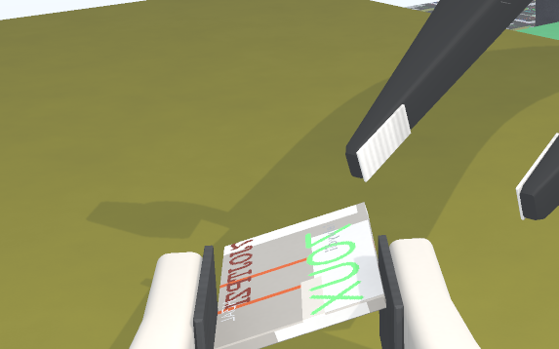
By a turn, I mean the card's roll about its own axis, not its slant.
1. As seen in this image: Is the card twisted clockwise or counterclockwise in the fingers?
Counterclockwise
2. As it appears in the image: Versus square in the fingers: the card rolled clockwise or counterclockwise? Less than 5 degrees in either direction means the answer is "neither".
Counterclockwise
